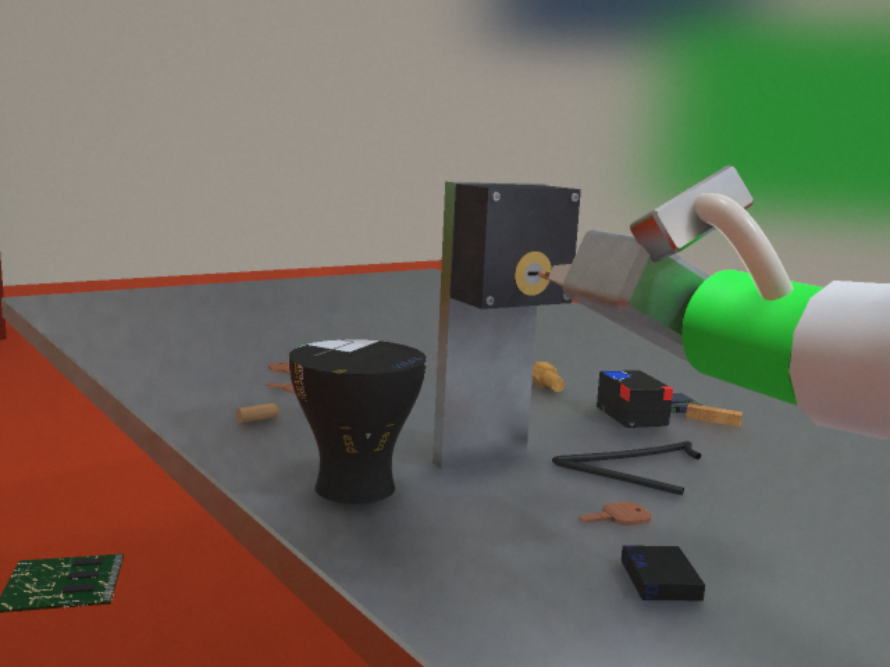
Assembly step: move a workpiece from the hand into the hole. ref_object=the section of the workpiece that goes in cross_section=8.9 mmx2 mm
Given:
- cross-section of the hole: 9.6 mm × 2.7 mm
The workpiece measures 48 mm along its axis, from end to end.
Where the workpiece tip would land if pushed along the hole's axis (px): [533, 273]
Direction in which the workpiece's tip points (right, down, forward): [-0.39, -0.23, 0.89]
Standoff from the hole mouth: 8.3 mm
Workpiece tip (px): [540, 275]
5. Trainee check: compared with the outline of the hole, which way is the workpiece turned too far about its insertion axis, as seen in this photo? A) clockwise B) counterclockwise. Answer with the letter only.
A
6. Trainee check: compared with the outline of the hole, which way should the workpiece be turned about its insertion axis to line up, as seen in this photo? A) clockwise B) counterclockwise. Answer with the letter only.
B
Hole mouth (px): [533, 273]
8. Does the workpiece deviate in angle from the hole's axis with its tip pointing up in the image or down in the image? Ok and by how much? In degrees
Hard to tell from this view: probably between 6 degrees up and 22 degrees down. I'd look again from closer, or from another side.
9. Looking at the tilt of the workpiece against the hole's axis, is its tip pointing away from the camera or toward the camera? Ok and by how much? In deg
Can't tell exactly from this view: probably between 20 degrees toward and 14 degrees away. I'd look again from closer, or from another side.
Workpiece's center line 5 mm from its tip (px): [544, 276]
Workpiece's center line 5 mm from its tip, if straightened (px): [545, 276]
